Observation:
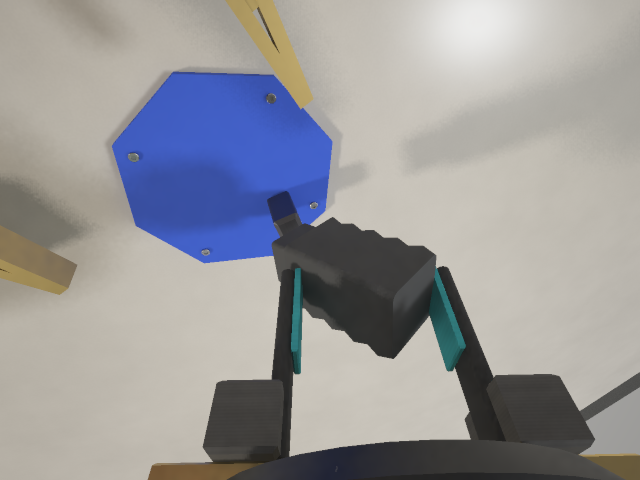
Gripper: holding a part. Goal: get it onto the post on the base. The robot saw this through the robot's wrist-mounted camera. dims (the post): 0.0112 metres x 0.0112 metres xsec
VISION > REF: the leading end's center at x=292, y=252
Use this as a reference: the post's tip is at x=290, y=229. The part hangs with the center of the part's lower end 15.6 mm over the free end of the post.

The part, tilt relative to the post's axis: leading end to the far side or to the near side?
far side

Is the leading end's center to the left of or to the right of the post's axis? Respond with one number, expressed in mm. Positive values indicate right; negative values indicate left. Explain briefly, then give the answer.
Leading end at x=292, y=252, post at x=290, y=229
Gap along the axis ≈ 15.6 mm
Pushed straight on, it lands at x=284, y=229
Its miss has a component of 5.3 px left
Scale that way ≈ 2.35 px/mm
Offset = 5.3 / 2.35 = 2.3 mm
Answer: -2.3

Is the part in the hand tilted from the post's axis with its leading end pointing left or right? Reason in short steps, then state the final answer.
Leading end at x=292, y=252
50 mm back along its center line: x=406, y=302
If it were straight, that would be at x=328, y=363
The difference has a component of 95.4 px right
At about 3.44 px/mm, that's 95.4 / 3.44 = 27.7 mm
Its tail end leans asin(27.7 / 50) = 34° that way, so its leading end points left
Answer: left

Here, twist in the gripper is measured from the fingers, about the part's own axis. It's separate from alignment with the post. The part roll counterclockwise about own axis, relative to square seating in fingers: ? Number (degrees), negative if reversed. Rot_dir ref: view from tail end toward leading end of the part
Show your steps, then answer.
Across its leading end, its midline runs from x=274, y=263 to x=308, y=241
Square in the fingers, that would run from x=274, y=260 to x=308, y=244
So it's rolled about 7° counterclockwise
Answer: 7

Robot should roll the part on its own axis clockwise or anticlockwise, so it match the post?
anticlockwise

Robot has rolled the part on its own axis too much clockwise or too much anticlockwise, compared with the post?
clockwise
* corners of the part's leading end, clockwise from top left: x=270, y=242, x=305, y=221, x=310, y=260, x=278, y=282
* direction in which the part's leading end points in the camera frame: [-0.74, -0.29, 0.61]
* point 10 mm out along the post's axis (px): x=295, y=242
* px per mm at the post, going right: 2.3
